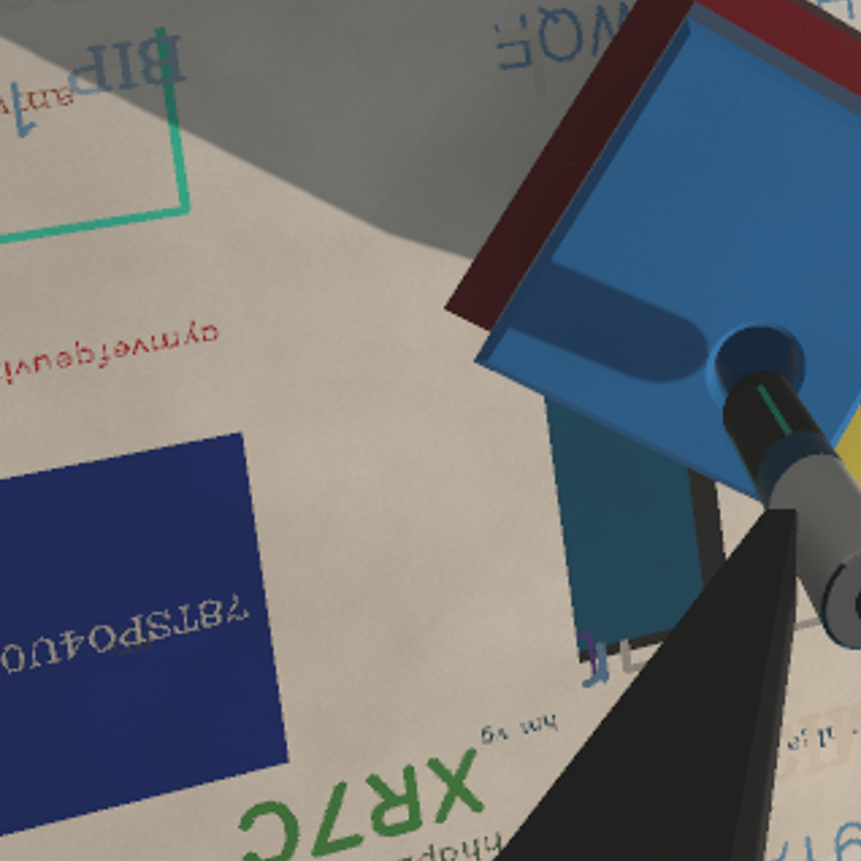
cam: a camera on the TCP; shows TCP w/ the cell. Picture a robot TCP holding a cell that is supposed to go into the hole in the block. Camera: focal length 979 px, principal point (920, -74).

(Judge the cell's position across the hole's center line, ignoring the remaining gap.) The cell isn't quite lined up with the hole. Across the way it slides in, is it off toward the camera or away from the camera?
away

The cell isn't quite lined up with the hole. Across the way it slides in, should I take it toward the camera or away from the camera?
toward

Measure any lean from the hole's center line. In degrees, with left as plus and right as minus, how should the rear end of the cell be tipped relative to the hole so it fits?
+13.6°
